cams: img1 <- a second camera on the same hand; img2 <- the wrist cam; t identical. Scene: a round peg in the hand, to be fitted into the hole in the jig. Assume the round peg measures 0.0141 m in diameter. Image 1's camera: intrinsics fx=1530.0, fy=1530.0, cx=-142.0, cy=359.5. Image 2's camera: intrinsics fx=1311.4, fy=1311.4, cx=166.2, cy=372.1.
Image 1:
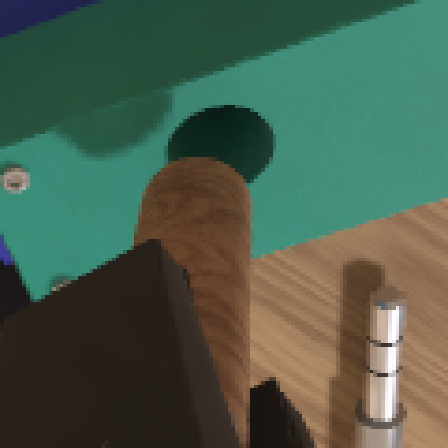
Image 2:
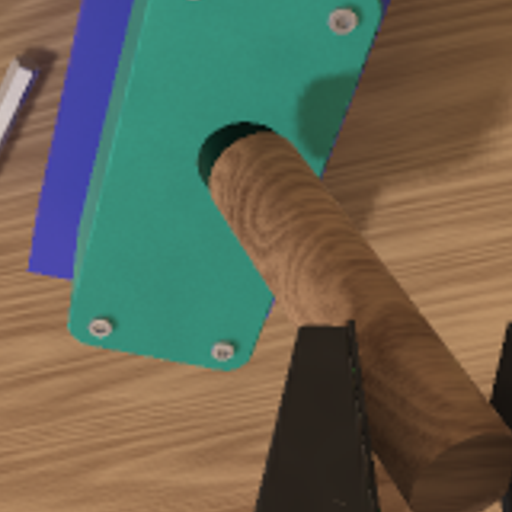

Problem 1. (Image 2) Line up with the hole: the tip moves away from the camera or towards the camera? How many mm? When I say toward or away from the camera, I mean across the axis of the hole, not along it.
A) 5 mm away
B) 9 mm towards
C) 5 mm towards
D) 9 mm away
A

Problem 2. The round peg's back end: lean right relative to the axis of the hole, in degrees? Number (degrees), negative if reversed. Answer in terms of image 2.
20

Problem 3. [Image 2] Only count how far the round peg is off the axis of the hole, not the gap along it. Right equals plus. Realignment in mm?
-1 mm

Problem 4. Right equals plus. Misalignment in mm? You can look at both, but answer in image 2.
1 mm

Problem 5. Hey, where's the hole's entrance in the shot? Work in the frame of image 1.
[219, 150]

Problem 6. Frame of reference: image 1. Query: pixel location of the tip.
[196, 208]

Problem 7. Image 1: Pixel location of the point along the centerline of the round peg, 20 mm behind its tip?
[189, 268]

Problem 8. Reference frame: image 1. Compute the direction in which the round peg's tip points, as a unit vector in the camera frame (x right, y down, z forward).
[0.23, -0.44, 0.87]

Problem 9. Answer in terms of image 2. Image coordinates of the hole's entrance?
[243, 162]

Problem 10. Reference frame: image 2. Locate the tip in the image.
[254, 175]

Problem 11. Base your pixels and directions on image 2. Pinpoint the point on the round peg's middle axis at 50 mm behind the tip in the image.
[411, 399]

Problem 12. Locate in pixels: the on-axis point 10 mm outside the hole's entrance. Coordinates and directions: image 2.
[245, 200]

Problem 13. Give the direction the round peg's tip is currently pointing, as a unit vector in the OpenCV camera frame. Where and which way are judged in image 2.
[-0.32, -0.64, 0.70]

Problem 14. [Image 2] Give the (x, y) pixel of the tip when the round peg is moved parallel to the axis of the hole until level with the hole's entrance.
[252, 136]

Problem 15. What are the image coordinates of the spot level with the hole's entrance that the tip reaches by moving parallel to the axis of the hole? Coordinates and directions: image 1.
[185, 162]
